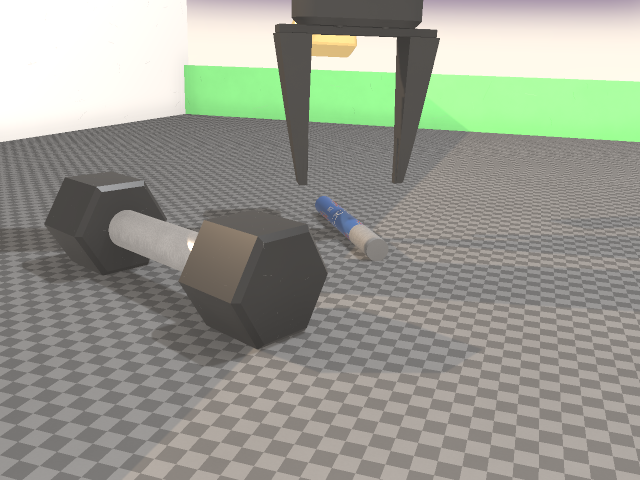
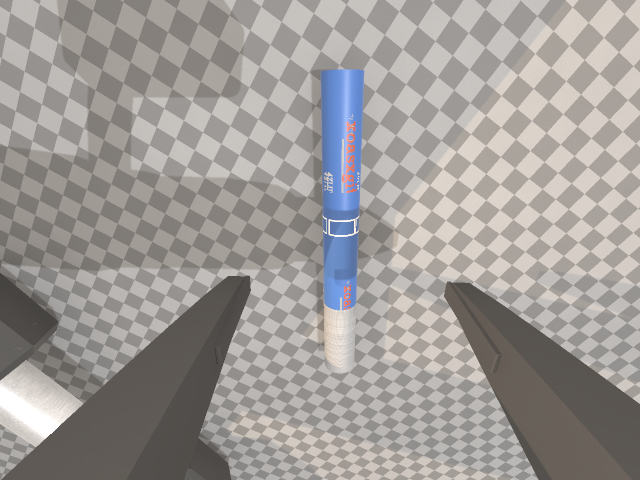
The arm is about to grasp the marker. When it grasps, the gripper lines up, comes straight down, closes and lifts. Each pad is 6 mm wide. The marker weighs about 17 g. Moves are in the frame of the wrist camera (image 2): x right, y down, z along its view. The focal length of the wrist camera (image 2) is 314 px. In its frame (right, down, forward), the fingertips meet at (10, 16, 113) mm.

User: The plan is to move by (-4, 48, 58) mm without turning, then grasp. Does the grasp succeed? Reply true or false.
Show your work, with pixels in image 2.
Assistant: Open fingertips: (265, 356) and (394, 360)
Their height above the table: 8 mm
Way in: clear.
The fingers overlap it by 9 mm from their tips.
Width at the pads: 15 mm
Once gripped, the pads press on it head-on.
Weight: about 17 g
Center of mass: (340, 246), 68 mm horizontally from the middle of where it's gripped
The pads can hold that.
Answer: true
